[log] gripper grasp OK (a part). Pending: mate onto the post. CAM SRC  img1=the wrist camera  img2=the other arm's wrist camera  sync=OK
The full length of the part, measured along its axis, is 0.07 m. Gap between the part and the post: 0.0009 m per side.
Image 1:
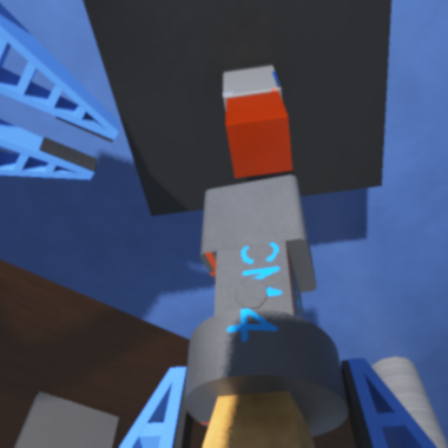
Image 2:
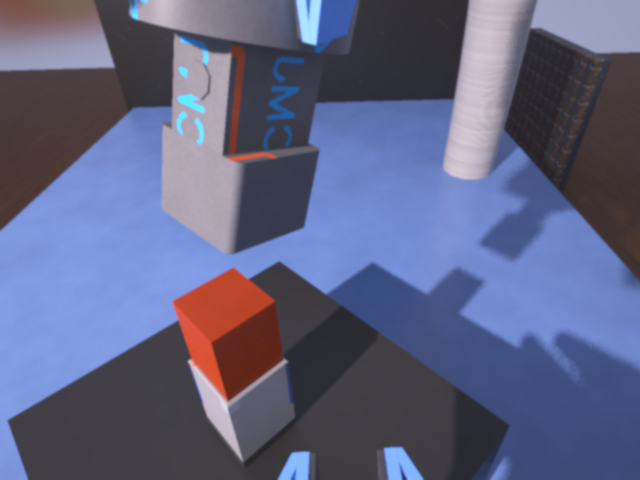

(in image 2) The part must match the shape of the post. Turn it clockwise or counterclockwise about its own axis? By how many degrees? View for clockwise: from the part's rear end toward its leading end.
6.5° clockwise
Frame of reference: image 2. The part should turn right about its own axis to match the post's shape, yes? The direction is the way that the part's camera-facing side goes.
No
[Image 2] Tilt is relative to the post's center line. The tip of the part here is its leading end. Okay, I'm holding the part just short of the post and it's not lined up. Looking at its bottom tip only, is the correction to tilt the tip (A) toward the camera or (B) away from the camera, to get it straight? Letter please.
B
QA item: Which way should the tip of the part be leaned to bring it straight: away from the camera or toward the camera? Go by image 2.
The tip should be leaned 3.7° away from the camera.
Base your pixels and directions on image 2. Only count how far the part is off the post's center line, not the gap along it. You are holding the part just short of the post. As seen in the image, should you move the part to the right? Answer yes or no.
No
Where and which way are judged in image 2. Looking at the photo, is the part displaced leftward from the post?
No
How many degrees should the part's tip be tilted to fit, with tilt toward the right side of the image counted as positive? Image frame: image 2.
14.7°
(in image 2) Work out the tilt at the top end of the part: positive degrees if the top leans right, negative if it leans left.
+14.7°
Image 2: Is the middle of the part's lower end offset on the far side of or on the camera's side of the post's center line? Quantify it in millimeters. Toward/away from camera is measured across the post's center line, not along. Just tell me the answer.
0.0 mm
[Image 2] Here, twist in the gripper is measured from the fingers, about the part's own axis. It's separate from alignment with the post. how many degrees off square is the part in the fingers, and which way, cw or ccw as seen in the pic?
9.1° ccw
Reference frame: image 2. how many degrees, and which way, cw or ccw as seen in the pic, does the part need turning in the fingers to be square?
9.1° cw
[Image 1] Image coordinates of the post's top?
x=260, y=148
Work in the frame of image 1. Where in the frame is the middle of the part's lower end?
x=258, y=210
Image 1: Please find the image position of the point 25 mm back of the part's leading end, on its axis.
x=262, y=283
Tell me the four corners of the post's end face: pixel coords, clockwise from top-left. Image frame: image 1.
x=225, y=125, x=287, y=116, x=292, y=170, x=234, y=178
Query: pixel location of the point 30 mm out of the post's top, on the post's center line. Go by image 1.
x=267, y=193
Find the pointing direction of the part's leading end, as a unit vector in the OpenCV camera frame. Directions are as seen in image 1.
[-0.01, -0.70, 0.71]
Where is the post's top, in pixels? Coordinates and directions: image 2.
x=223, y=301
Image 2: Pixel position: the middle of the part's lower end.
x=235, y=218
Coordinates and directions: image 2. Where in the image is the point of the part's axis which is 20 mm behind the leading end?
x=243, y=145
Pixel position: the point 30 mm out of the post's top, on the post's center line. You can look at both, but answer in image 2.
x=203, y=218
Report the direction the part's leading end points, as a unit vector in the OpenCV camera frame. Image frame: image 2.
[-0.19, 0.86, 0.47]
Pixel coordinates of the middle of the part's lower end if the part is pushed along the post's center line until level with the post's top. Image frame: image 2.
x=249, y=295
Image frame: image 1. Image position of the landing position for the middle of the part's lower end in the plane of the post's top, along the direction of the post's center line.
x=253, y=166
